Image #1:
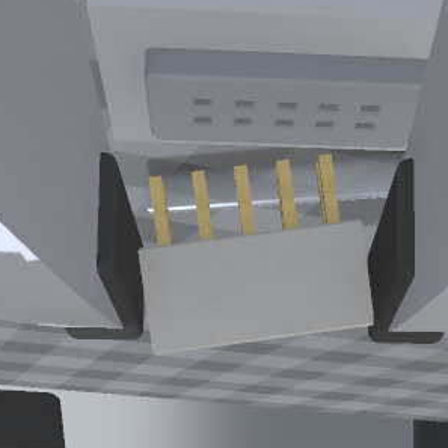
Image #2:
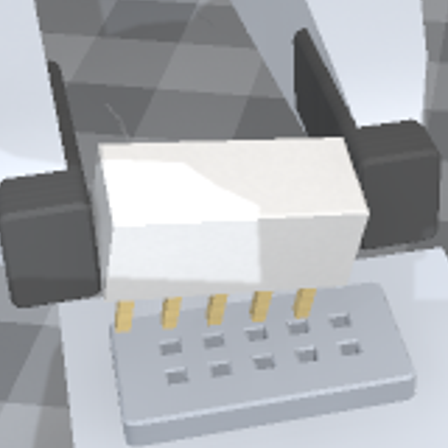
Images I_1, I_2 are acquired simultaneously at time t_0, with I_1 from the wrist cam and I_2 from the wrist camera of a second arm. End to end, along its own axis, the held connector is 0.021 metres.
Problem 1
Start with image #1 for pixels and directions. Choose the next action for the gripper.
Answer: Swing the held connector's rear end 8 degrees to the left and 14 degrees toward the viewer, pivoting on its leading end. Turn it 2 degrees clockwise, as seen from its rear end. Shift the held connector 5 mm to the right and 1 mm away from the viewer. Then slide it straight in.

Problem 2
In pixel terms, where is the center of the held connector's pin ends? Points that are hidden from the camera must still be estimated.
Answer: [240, 169]

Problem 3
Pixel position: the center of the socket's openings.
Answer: [284, 115]

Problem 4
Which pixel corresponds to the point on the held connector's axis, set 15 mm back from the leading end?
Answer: [257, 293]

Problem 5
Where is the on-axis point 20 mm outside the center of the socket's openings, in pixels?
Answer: [283, 272]

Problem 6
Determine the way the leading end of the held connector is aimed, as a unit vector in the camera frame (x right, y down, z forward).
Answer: [-0.13, -0.99, -0.09]

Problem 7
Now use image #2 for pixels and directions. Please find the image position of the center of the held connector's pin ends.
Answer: [209, 302]

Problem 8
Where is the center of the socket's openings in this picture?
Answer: [260, 347]

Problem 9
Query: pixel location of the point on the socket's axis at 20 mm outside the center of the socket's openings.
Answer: [252, 209]

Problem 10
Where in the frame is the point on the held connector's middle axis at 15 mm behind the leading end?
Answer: [227, 214]

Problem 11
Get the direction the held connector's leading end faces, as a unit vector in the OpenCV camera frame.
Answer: [-0.24, 0.66, 0.71]

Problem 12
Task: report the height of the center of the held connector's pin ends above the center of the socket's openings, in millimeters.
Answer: 7

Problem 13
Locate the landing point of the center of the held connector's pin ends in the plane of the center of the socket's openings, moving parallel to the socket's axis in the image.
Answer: [213, 350]

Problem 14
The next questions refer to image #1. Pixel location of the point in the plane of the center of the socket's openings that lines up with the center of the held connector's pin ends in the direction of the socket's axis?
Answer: [240, 111]
